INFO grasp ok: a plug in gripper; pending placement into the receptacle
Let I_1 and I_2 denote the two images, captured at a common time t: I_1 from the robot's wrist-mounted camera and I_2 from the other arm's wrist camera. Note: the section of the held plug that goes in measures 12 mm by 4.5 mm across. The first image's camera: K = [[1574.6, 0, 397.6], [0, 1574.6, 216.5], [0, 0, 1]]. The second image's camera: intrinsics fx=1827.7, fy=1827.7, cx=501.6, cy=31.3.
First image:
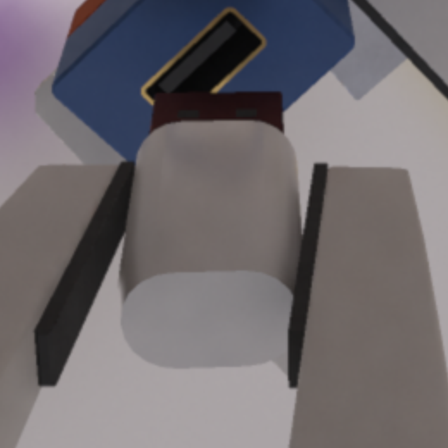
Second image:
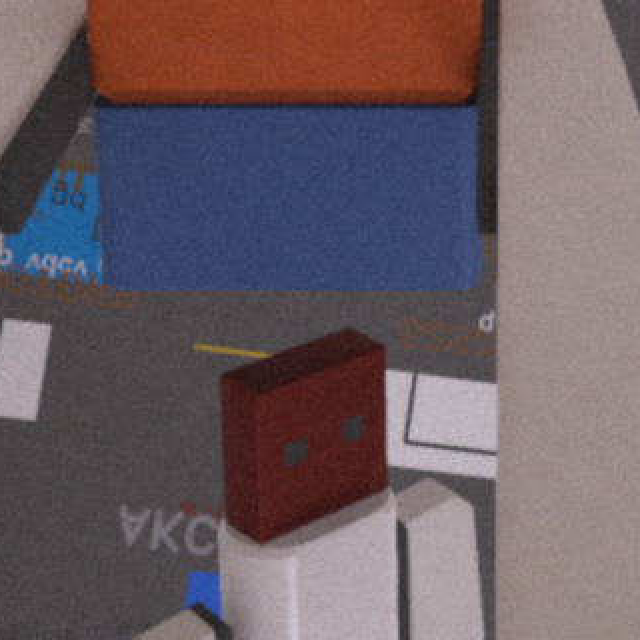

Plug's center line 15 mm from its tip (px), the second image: (309, 543)
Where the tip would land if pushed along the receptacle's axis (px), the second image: (300, 254)
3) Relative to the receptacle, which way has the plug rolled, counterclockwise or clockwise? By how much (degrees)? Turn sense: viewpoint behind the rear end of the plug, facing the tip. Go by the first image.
43° clockwise
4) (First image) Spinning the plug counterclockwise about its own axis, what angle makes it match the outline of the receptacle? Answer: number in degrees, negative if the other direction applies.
43
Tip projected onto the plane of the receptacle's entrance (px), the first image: (220, 83)
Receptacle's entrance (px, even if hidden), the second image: (304, 242)
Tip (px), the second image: (303, 357)
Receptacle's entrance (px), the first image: (203, 66)
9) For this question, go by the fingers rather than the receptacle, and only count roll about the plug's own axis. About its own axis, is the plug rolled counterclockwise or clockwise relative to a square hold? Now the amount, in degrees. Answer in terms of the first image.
0°
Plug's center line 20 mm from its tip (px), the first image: (215, 202)
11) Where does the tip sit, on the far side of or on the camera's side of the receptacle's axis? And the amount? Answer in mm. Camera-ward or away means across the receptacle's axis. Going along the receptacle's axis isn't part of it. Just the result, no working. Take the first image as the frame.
1.6 mm to the far side
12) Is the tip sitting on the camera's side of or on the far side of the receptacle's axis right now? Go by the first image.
Far side
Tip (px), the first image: (219, 113)
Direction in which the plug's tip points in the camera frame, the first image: [-0.09, -0.43, 0.90]
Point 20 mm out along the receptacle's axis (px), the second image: (311, 490)
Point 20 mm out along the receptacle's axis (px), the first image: (197, 146)
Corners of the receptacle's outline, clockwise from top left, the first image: (143, 91), (230, 9), (264, 42), (177, 122)
